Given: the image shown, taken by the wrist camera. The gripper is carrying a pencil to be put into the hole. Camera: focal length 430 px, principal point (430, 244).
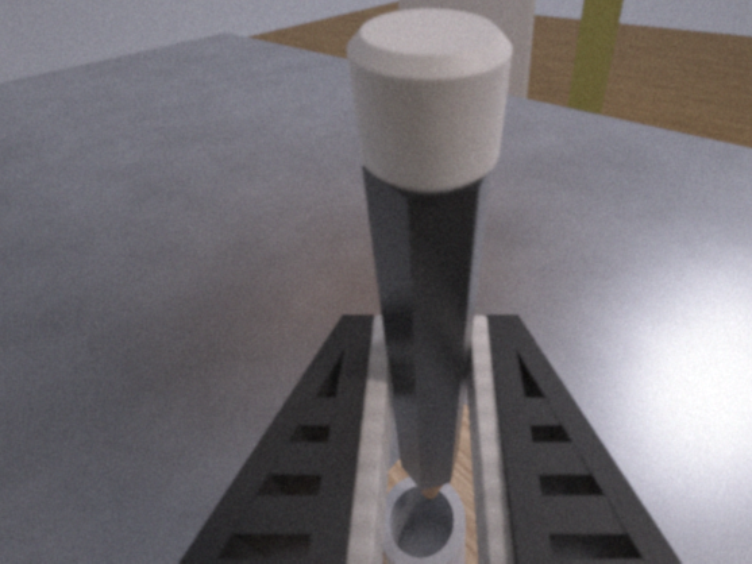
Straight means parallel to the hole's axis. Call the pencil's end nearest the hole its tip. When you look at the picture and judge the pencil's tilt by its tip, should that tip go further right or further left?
The tip should go further right.
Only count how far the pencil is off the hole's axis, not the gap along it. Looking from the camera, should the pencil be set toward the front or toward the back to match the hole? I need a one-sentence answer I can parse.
It should be set toward the front.
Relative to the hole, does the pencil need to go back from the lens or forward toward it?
Forward toward the lens, 3.1 mm.
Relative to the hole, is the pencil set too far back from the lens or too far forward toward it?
Too far back from the lens, 3.1 mm.
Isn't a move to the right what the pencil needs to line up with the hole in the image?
No
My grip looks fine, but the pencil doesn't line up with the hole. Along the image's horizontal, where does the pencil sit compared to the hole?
To the right of it.
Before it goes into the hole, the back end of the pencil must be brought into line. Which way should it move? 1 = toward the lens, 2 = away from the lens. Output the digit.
2
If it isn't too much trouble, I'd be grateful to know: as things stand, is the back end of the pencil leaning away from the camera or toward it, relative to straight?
Toward
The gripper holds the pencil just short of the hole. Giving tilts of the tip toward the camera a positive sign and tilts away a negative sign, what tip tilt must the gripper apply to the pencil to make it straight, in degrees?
+6°
